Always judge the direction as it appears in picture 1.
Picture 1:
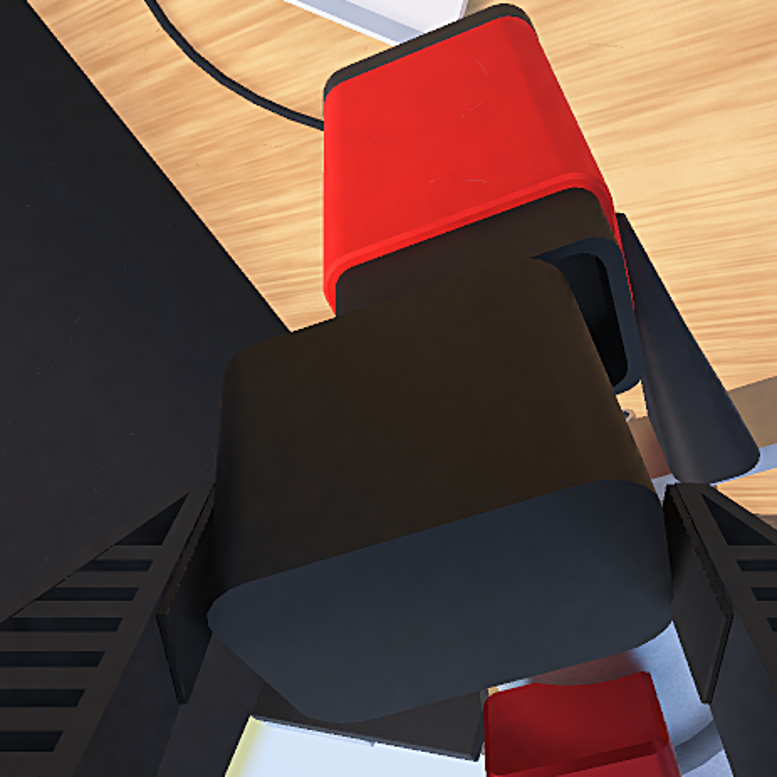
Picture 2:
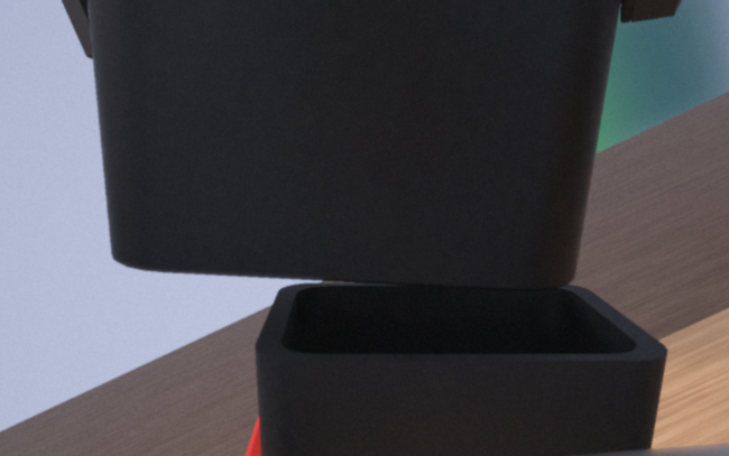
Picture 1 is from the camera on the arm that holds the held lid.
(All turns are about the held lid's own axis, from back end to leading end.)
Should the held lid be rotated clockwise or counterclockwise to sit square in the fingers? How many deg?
clockwise, 16 degrees
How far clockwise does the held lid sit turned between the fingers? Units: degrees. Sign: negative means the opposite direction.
-16
